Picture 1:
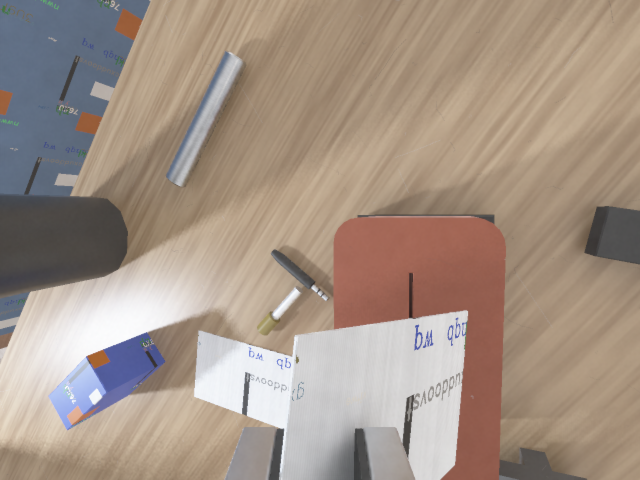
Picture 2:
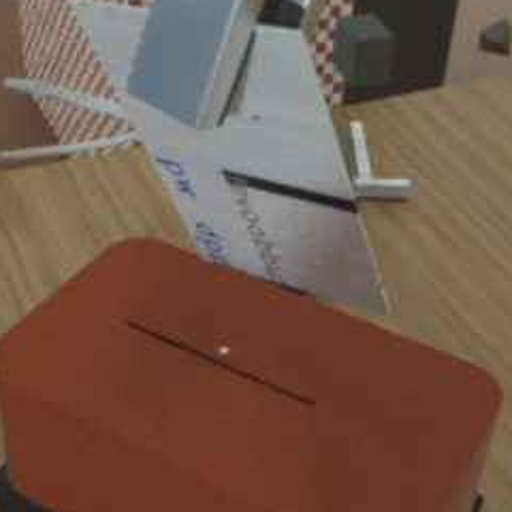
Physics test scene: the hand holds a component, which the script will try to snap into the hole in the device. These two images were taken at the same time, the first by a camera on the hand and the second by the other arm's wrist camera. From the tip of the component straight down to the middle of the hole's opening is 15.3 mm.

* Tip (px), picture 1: (460, 386)
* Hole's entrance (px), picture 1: (410, 338)
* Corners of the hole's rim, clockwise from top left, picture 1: (409, 275), (412, 275), (411, 399), (407, 398)
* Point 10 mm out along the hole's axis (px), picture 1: (407, 347)
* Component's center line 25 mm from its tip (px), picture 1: (430, 404)
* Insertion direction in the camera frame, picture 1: [0.36, -0.07, 0.93]
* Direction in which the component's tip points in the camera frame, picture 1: [0.67, 0.11, 0.74]
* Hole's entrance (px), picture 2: (215, 360)
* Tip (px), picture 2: (292, 285)
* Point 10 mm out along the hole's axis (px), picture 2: (216, 330)
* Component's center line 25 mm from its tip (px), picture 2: (264, 221)
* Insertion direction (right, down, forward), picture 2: [-0.02, 0.78, 0.63]
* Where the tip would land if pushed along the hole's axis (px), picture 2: (287, 332)
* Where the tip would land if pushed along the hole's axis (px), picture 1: (459, 368)
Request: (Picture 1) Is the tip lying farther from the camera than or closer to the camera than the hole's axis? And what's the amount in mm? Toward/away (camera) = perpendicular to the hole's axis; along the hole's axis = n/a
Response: 8 mm farther
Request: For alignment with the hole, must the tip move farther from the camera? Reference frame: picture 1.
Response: No
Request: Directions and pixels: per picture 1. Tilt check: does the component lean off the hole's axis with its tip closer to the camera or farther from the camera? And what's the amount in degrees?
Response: 8 degrees farther
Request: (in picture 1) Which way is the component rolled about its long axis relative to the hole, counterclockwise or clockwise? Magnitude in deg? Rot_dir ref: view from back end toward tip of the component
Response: 2 degrees clockwise
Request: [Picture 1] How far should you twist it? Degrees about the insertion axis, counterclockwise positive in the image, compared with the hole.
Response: +2
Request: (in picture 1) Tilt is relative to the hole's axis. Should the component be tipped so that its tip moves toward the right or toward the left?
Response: Its tip should move toward the left.
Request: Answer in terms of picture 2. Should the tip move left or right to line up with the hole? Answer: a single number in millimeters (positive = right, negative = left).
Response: -18
